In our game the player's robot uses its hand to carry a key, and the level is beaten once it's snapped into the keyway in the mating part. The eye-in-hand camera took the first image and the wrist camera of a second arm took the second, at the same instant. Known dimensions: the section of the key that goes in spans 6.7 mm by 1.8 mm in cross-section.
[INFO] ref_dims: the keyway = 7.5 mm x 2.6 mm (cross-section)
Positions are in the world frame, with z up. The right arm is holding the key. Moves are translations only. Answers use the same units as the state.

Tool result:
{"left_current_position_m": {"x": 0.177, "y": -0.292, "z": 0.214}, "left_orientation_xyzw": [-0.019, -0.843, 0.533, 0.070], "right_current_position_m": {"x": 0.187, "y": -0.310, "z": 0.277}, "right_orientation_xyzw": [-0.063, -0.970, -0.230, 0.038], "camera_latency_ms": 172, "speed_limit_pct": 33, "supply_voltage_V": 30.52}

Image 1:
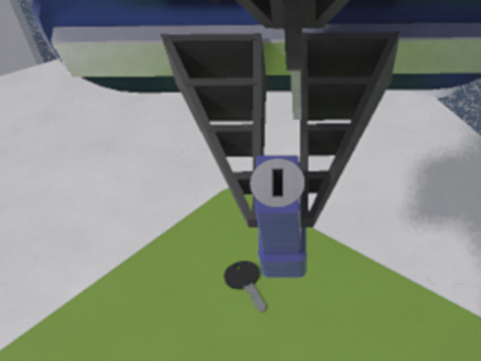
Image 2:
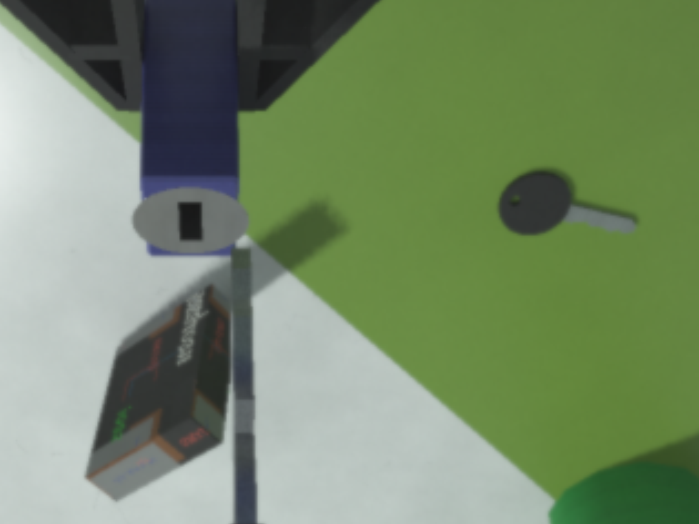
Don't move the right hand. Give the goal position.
{"x": 0.187, "y": -0.310, "z": 0.277}
